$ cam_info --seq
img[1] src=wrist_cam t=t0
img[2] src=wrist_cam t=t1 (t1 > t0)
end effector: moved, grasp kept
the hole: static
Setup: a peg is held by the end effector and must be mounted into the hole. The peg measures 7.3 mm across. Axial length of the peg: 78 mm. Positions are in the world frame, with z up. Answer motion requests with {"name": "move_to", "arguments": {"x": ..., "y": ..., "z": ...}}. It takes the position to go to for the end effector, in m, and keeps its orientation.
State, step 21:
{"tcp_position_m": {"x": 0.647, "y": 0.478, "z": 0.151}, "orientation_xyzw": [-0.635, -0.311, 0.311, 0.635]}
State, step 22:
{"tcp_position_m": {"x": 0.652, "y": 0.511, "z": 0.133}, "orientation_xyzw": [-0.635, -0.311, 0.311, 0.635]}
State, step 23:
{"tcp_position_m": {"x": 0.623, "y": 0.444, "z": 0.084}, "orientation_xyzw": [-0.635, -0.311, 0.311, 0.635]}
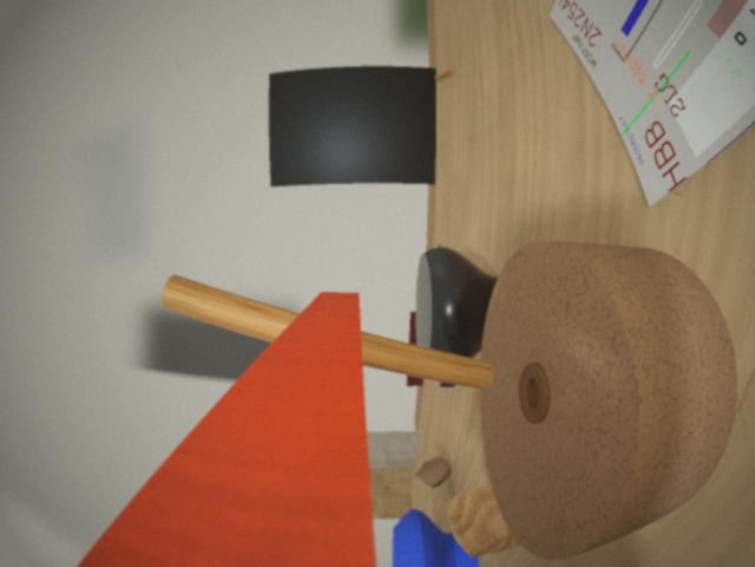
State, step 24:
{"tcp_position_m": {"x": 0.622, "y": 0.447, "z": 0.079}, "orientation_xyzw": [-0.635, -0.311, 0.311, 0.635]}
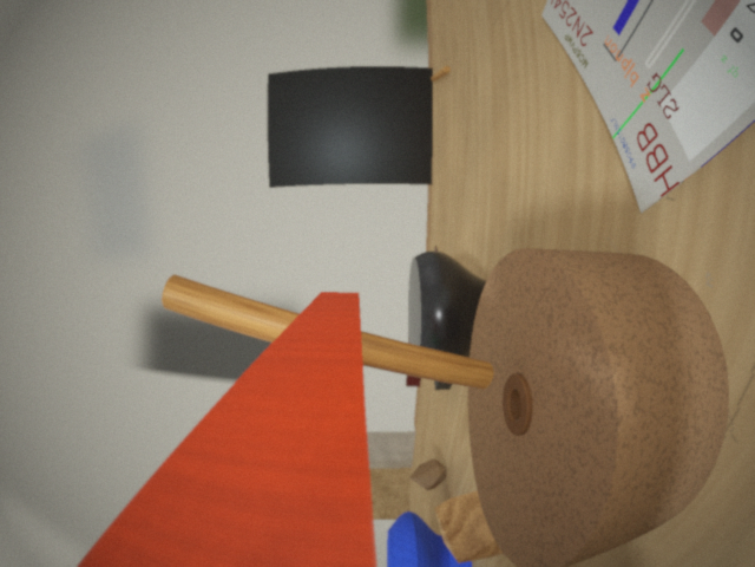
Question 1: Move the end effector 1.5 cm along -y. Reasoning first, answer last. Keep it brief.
Now at {"x": 0.622, "y": 0.447, "z": 0.079}
Move by {"x": 0.000, "y": -0.015, "z": 0.000}
x: 0.622 + 0.000 = 0.622
y: 0.447 - 0.015 = 0.432
z: 0.079 + 0.000 = 0.079
So: {"name": "move_to", "arguments": {"x": 0.622, "y": 0.432, "z": 0.079}}
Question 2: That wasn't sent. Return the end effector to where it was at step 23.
{"name": "move_to", "arguments": {"x": 0.623, "y": 0.444, "z": 0.084}}
